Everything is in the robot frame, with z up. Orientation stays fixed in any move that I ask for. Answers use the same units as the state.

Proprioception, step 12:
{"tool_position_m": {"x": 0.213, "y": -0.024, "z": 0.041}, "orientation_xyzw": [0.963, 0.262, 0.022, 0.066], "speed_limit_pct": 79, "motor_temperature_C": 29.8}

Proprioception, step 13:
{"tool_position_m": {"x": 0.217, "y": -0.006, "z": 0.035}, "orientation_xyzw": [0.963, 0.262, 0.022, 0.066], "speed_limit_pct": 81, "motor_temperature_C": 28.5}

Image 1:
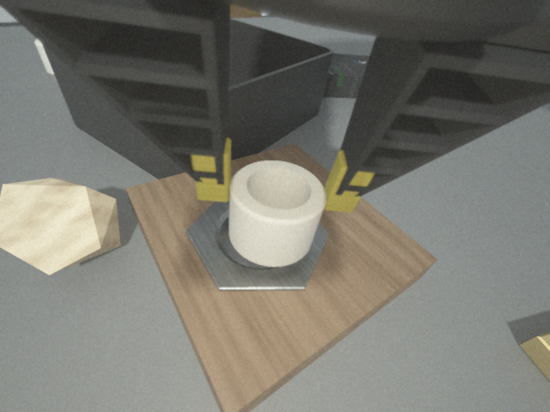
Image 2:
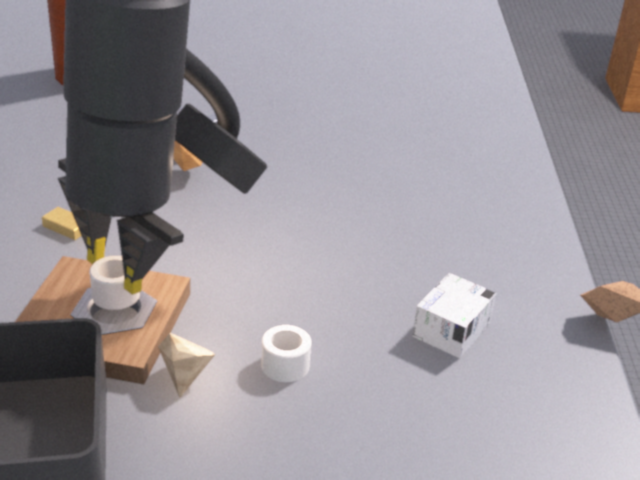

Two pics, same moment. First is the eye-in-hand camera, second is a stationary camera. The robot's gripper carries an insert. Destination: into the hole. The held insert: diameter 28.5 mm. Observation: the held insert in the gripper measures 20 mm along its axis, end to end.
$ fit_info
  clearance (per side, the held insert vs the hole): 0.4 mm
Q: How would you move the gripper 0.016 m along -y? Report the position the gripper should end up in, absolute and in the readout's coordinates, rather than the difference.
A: {"x": 0.217, "y": -0.022, "z": 0.035}
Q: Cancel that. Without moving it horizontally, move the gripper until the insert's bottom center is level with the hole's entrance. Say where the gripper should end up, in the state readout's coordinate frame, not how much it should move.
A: {"x": 0.217, "y": -0.006, "z": 0.030}
